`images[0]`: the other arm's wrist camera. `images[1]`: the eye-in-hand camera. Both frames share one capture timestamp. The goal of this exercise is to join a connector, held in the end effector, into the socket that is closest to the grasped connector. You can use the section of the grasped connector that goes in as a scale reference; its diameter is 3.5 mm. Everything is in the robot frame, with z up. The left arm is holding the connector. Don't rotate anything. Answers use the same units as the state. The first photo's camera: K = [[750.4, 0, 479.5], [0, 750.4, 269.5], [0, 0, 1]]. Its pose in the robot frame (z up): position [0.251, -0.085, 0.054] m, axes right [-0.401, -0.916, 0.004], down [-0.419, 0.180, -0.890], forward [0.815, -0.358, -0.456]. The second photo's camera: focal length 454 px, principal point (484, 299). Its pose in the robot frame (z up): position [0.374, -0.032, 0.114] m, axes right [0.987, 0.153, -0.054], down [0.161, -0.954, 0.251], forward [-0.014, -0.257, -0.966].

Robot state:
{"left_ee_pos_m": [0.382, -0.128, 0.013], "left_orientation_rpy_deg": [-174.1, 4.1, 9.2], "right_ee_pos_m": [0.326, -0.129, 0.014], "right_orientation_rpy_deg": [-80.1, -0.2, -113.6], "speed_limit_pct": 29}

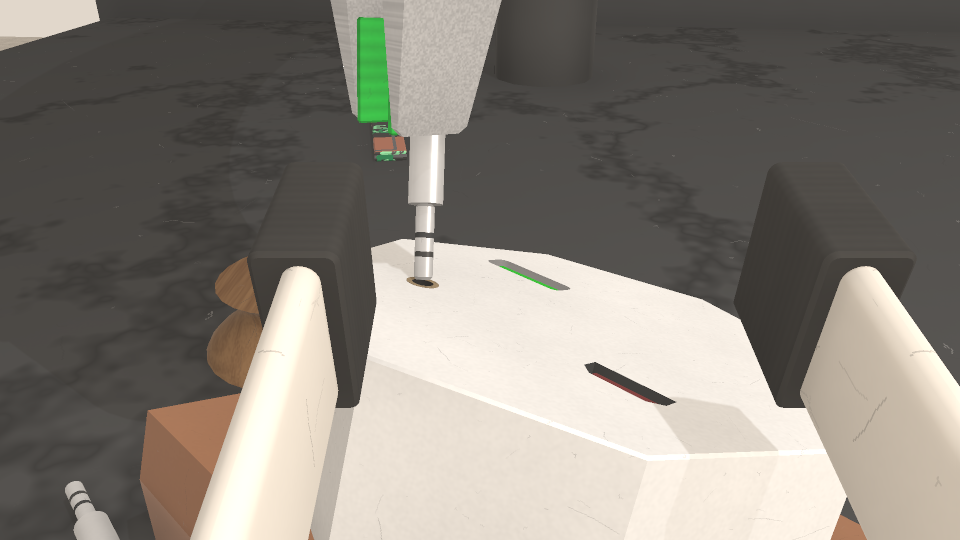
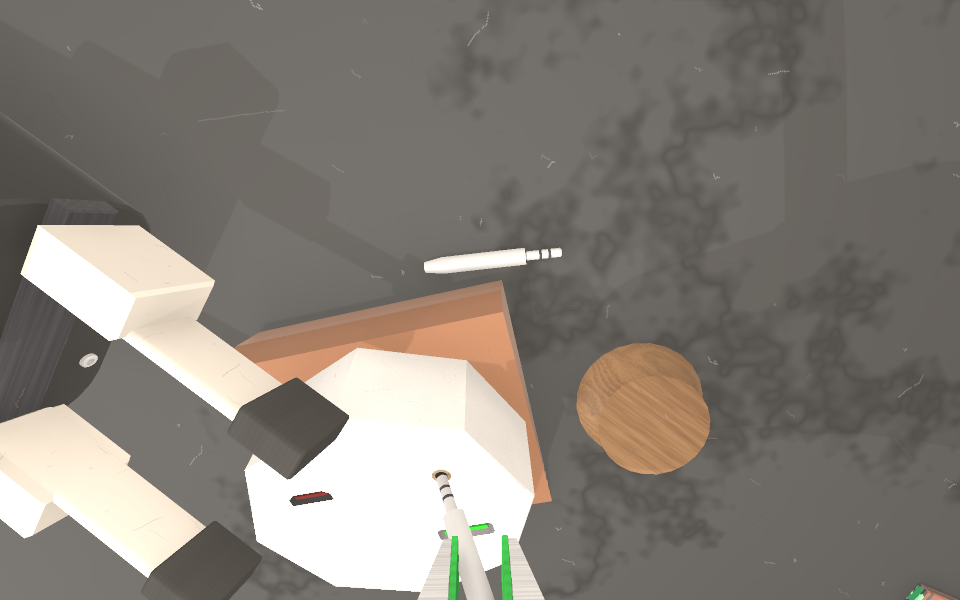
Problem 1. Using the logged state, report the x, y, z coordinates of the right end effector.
[0.326, -0.129, 0.014]
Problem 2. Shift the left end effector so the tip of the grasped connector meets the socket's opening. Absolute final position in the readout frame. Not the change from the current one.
[0.382, -0.128, 0.012]
